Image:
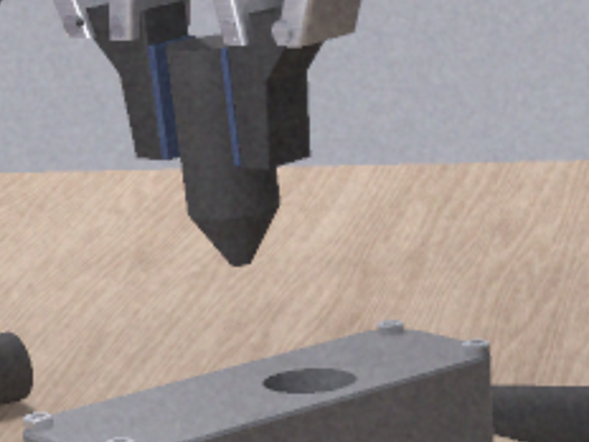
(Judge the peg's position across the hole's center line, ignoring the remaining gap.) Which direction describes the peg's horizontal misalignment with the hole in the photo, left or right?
Left

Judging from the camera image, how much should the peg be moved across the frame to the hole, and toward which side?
13.5 mm toward the right

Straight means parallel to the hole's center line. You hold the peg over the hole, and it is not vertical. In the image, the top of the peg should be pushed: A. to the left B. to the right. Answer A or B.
B

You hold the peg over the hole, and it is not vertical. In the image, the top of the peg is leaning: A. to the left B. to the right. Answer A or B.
A
